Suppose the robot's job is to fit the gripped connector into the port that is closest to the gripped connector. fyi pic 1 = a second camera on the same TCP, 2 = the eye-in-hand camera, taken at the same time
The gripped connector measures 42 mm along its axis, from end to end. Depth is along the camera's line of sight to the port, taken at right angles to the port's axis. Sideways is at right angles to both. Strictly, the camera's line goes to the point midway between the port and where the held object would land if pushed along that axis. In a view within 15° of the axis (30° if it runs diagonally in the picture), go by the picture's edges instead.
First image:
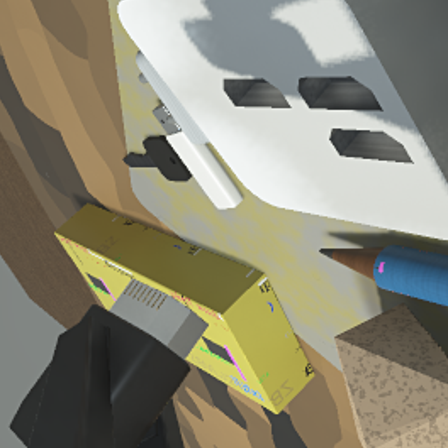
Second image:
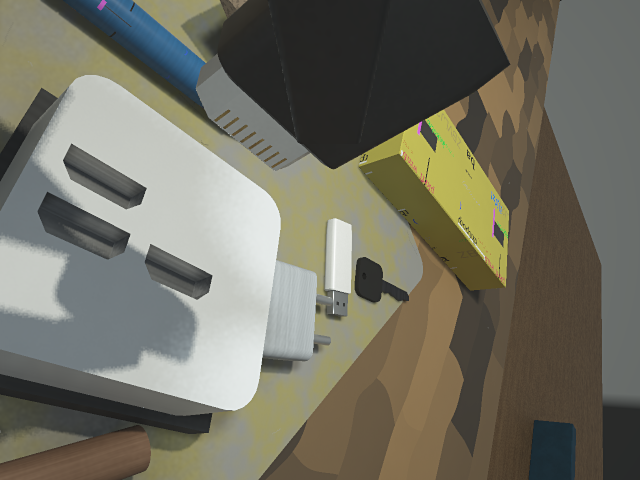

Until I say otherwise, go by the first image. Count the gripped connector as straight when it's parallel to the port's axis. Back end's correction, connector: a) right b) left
b
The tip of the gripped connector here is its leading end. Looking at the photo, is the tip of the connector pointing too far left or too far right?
It's pointing too far left.
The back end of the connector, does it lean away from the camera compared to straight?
Yes
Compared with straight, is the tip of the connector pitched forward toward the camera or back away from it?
The tip is pitched forward toward the camera.
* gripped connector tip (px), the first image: x=165, y=298
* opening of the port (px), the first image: x=334, y=93
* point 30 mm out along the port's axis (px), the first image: x=253, y=191
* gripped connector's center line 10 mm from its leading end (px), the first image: x=138, y=336
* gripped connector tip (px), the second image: x=245, y=128
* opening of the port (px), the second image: x=84, y=229
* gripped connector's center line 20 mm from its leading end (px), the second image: x=334, y=66
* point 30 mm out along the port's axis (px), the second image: x=149, y=188
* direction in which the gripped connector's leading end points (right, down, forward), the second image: [-0.79, 0.36, 0.50]
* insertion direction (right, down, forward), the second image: [-0.77, 0.29, 0.57]
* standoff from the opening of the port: 60.8 mm
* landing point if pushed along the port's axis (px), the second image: x=85, y=230
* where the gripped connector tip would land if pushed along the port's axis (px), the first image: x=333, y=93
